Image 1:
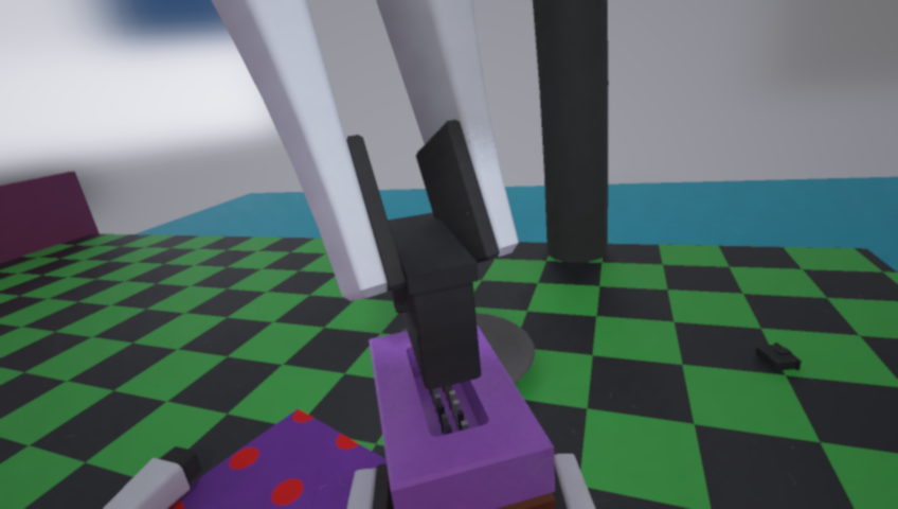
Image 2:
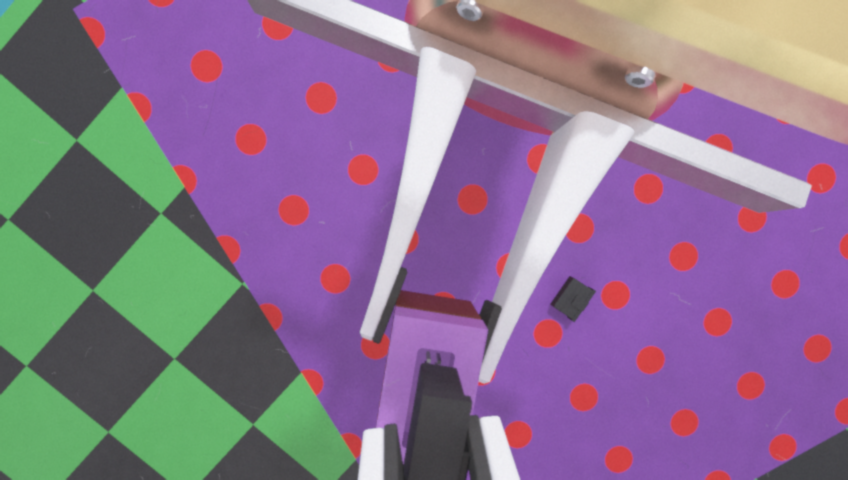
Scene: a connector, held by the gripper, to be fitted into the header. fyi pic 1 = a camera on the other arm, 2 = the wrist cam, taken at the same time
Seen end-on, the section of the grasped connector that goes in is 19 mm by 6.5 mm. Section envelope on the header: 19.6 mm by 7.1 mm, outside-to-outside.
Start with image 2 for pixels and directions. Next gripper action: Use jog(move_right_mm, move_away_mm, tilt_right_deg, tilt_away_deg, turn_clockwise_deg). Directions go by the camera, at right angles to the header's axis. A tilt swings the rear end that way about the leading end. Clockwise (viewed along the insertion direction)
jog(-0.1, -0.1, 0, 0, 0)

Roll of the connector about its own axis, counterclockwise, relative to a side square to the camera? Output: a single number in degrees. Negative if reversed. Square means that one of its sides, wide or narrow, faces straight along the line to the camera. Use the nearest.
-15

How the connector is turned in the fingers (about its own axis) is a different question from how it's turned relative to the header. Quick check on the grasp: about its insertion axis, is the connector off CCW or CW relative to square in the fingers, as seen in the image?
CW

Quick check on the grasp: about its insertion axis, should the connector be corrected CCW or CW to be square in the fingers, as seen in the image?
CCW
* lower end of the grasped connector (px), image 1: x=436, y=341
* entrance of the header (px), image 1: x=442, y=380
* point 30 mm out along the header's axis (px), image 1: x=413, y=153
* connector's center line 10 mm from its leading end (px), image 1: x=427, y=270
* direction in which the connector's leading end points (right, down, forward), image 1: [0.11, 0.93, 0.35]
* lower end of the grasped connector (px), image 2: x=430, y=417
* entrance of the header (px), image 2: x=428, y=400
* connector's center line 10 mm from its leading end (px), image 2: x=433, y=451
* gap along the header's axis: 5.9 mm
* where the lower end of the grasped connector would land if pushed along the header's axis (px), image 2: x=428, y=401
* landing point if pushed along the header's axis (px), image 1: x=441, y=380
